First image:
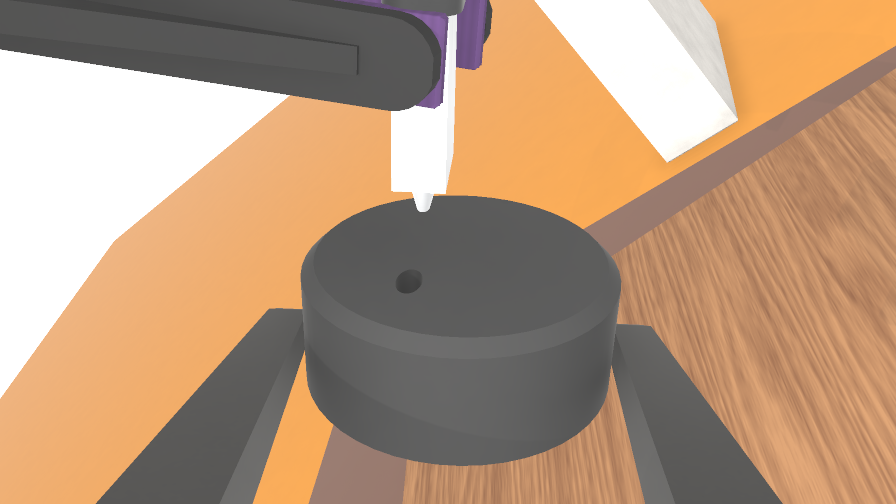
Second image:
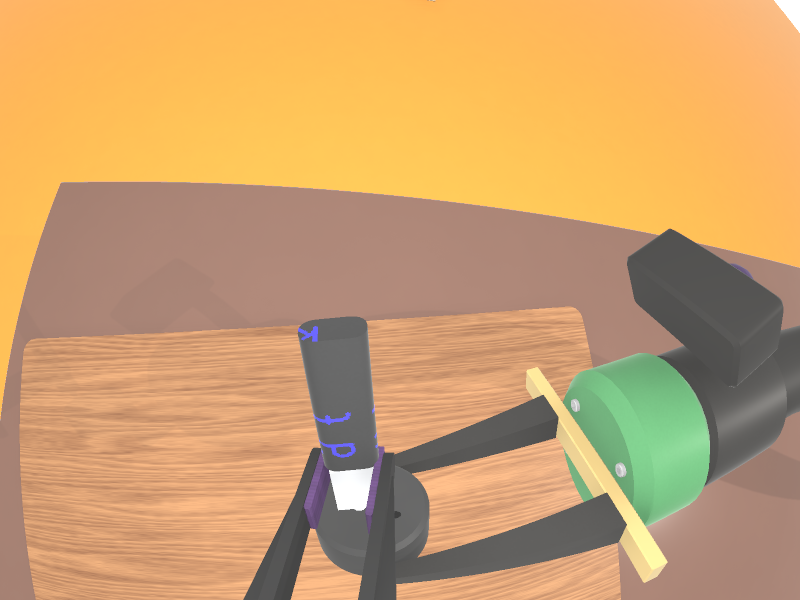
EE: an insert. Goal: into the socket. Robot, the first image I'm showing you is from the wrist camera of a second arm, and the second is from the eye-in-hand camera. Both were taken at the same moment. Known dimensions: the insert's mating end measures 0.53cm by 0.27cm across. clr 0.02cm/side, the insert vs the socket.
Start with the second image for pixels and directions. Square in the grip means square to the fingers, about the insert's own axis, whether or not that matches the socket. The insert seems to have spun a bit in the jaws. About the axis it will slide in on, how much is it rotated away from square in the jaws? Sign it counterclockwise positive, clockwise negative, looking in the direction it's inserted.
13°
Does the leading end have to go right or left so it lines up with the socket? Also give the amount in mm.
Right, 10 mm
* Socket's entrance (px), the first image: (409, 281)
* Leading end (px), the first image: (423, 206)
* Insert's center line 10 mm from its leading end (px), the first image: (424, 129)
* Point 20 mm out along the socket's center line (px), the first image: (409, 116)
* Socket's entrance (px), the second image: (392, 514)
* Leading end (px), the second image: (359, 508)
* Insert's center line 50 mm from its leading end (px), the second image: (340, 388)
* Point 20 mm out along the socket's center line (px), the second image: (389, 477)
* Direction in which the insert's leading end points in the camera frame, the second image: [0.03, 0.87, 0.49]
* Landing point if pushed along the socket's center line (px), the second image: (361, 516)
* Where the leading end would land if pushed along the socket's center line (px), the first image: (423, 242)
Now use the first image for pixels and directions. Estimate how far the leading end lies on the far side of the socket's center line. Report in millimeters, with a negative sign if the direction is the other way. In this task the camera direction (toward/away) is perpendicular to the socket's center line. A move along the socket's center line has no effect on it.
10
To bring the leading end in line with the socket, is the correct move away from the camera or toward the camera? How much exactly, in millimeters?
Toward, 10 mm
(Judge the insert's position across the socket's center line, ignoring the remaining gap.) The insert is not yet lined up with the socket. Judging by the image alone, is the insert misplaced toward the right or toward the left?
Toward the right
